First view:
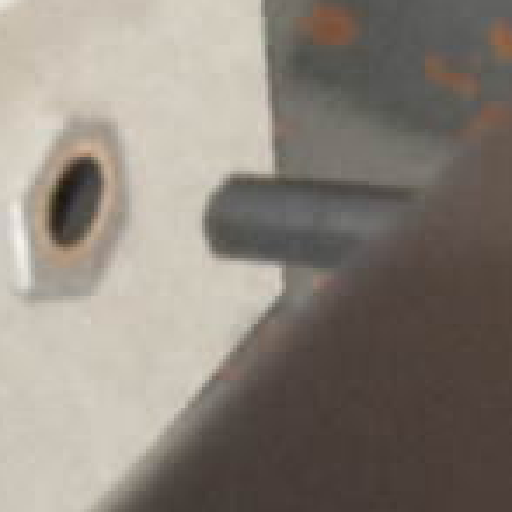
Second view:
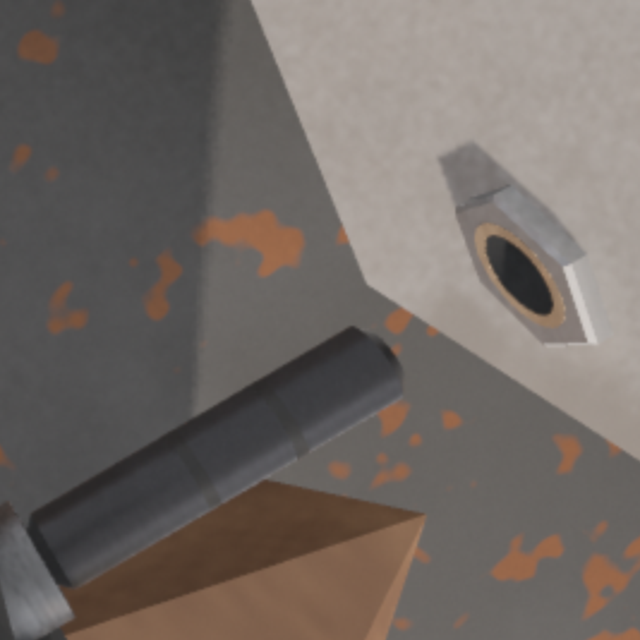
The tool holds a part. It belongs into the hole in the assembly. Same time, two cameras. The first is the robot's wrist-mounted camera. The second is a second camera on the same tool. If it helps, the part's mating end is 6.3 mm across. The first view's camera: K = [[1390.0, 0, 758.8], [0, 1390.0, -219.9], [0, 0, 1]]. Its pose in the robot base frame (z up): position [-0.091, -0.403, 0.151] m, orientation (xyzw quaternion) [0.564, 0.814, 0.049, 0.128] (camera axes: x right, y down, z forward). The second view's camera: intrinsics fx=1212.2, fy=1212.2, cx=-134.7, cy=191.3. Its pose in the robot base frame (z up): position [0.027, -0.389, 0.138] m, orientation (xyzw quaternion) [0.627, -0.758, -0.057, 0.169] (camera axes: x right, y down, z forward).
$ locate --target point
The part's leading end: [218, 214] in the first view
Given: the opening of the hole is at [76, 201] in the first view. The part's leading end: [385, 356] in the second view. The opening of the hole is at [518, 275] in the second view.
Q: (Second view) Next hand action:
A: It's lined up and straight, so push it straight in.
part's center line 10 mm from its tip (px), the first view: [343, 226]
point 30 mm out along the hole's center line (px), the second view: [175, 475]
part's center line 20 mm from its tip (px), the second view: [156, 490]
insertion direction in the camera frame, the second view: [0.87, -0.50, 0.01]
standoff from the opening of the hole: 0.0118 m
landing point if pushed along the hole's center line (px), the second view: [520, 277]
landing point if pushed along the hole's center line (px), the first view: [74, 200]

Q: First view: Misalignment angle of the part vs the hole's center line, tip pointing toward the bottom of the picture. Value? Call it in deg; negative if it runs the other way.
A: 0
